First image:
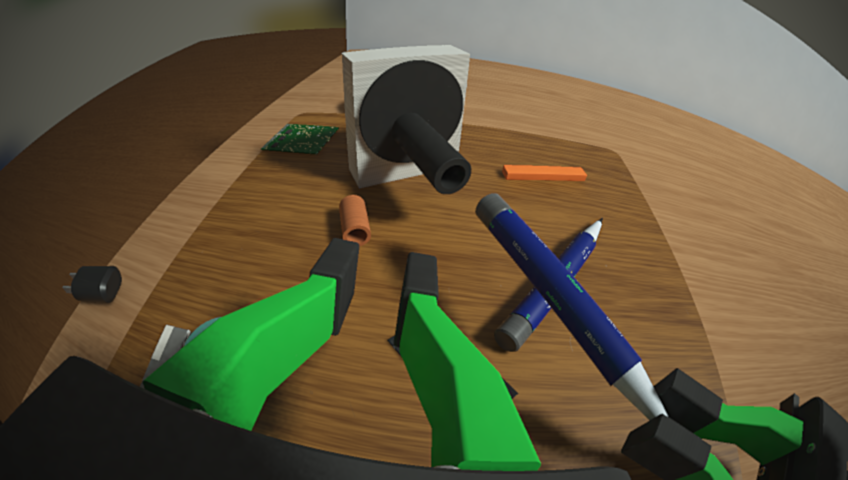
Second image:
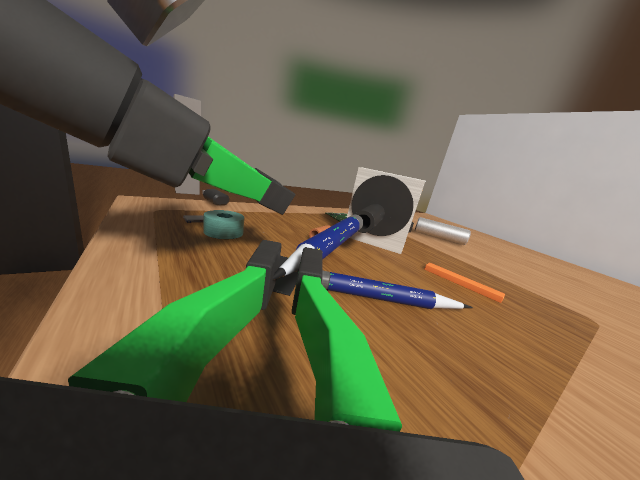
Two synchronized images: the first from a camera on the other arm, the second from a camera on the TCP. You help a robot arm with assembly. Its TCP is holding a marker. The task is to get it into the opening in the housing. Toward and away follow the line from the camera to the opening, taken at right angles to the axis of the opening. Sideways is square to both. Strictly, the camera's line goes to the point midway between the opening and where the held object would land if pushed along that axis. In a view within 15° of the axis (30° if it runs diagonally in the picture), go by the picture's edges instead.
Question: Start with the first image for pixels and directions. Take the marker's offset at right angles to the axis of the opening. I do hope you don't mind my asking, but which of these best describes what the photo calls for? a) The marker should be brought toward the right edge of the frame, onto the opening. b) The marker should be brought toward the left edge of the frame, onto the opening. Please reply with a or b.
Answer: b

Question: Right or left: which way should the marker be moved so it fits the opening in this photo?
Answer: left

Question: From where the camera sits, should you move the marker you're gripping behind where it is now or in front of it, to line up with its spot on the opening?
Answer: Behind

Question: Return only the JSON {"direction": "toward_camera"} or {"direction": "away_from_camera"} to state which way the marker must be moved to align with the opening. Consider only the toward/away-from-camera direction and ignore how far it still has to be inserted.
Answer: {"direction": "away_from_camera"}
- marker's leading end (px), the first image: [487, 204]
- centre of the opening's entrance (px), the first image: [453, 177]
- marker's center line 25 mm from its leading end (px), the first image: [515, 237]
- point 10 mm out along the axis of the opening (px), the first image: [461, 186]
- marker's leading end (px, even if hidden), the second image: [355, 222]
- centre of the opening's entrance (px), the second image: [363, 221]
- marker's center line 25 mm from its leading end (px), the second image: [347, 227]
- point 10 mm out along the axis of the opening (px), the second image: [360, 223]
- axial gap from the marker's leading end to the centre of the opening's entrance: 35.2 mm
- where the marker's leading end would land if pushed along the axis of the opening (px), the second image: [364, 216]
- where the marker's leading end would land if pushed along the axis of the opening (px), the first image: [453, 169]

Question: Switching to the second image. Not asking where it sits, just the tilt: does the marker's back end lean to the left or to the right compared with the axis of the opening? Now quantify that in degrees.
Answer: 0°
